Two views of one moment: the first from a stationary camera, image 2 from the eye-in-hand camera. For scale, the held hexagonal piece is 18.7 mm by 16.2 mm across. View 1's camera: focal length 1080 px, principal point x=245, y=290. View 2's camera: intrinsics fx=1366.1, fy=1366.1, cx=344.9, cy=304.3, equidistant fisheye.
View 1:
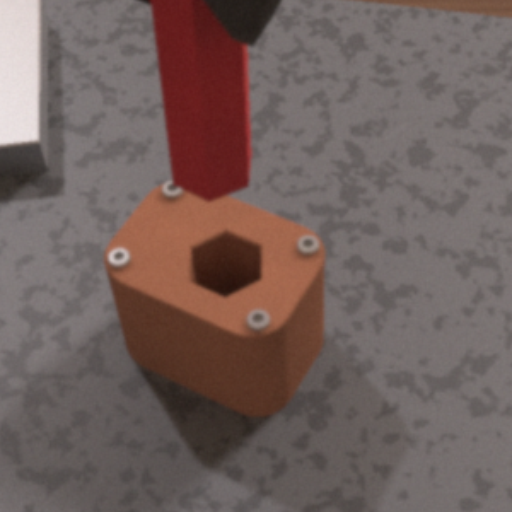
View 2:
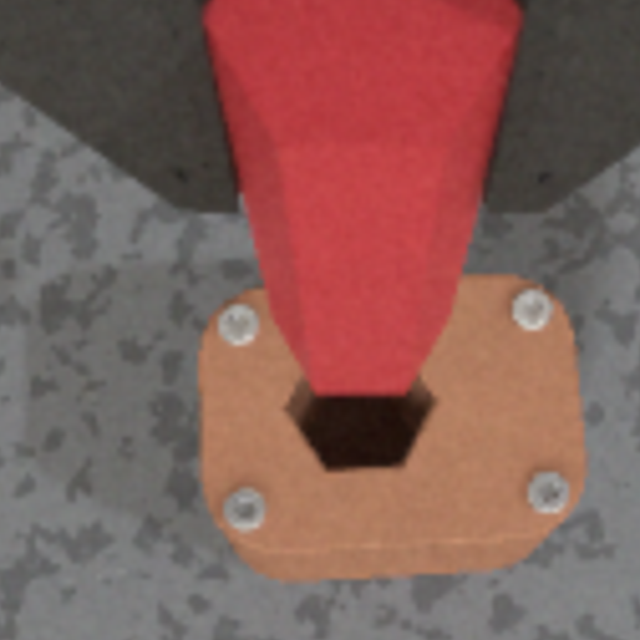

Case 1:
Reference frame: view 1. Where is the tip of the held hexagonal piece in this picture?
x=212, y=169

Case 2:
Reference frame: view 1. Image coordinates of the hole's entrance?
x=225, y=263

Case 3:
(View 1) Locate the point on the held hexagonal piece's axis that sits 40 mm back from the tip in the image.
x=200, y=19

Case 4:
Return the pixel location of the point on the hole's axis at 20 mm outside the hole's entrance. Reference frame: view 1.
x=219, y=209

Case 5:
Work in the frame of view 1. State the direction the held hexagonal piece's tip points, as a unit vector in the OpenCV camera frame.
[0.03, 0.60, 0.80]

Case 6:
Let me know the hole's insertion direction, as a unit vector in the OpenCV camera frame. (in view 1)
[0.05, 0.58, 0.81]

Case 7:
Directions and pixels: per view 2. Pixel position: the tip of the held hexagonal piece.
x=360, y=318

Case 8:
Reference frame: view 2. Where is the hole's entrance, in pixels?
x=360, y=402

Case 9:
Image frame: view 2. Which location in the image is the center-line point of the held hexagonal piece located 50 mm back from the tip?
x=361, y=137

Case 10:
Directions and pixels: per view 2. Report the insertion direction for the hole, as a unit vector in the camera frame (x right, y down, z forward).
[0.01, 0.30, 0.95]

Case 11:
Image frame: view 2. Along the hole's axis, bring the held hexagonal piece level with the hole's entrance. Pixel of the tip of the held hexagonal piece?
x=359, y=395

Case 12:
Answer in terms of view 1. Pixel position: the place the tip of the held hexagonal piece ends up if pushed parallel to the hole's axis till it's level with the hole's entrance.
x=223, y=266

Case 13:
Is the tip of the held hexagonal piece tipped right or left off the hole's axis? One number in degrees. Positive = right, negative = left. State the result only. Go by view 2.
0

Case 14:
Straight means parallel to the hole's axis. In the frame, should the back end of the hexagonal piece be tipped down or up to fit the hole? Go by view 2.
up

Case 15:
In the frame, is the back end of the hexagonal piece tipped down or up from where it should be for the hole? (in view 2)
down

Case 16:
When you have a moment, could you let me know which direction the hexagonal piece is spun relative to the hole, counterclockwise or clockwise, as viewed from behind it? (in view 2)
Clockwise

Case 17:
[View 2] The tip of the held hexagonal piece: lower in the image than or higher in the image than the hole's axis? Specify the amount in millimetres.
Higher, 0.9 mm

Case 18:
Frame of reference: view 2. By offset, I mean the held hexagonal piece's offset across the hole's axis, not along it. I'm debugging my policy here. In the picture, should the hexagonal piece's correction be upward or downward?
Downward

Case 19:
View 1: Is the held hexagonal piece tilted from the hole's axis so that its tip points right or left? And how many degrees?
Left, 1°
